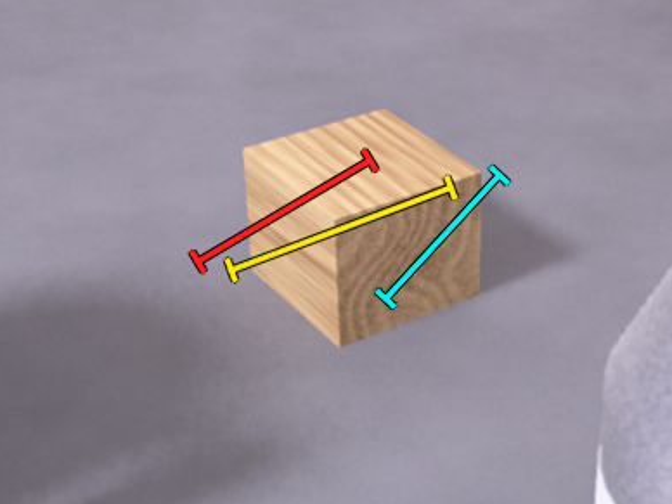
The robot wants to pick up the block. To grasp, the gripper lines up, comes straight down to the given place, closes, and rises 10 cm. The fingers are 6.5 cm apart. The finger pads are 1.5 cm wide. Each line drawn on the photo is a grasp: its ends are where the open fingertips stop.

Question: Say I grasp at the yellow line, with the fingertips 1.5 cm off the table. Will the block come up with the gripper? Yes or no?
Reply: Yes
